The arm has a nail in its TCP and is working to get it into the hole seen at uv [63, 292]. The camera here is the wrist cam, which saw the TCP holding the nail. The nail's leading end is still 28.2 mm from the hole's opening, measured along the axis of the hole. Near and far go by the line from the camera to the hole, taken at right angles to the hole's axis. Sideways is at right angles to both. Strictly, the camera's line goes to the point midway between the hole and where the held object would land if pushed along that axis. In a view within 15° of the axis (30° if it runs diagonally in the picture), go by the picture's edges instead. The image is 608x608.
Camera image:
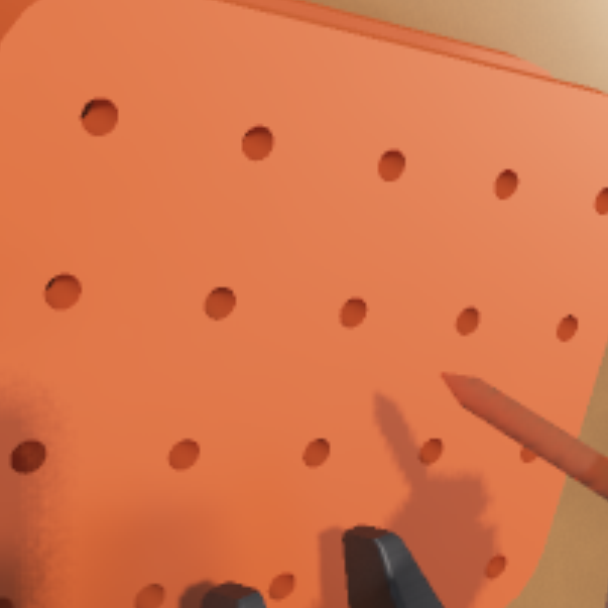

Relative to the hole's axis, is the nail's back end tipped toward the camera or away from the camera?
toward
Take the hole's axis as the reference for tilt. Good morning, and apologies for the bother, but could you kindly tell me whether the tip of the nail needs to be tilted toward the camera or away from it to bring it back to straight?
Toward
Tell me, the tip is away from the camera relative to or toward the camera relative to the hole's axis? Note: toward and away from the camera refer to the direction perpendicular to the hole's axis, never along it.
away
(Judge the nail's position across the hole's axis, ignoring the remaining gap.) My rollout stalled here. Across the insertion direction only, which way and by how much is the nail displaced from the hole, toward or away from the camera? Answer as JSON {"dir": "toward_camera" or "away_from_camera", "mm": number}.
{"dir": "away_from_camera", "mm": 35.5}
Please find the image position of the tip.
[442, 374]
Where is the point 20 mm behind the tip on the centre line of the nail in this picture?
[530, 430]
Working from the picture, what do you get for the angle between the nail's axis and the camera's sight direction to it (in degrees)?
41
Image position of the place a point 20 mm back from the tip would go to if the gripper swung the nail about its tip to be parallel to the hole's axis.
[538, 431]
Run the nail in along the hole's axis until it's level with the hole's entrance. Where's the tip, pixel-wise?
[321, 302]
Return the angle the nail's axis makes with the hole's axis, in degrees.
4
